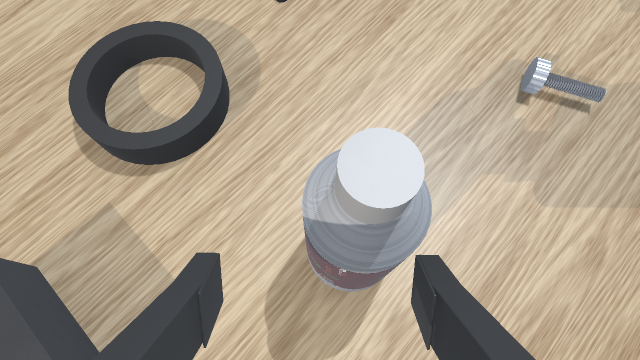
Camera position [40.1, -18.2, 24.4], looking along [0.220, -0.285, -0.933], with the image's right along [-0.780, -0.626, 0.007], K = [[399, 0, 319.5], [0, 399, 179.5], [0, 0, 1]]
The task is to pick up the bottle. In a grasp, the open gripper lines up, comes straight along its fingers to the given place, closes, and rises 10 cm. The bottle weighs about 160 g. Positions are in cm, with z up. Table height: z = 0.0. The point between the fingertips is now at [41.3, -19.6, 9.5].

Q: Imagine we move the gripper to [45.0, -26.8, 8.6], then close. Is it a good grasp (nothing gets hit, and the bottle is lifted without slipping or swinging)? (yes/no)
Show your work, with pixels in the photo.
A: Open fingertips: [276, 104] and [428, 105]
Their height above the table: 8.6 cm
Way in: clear.
The fingers overlap it by 6.3 cm from their tips.
Width at the pads: 1.1 cm
Once gripped, the pads press on it about 15° from head-on.
Weight: about 160 g
Center of mass: [358, 225]
The pads can hold that.
Answer: yes
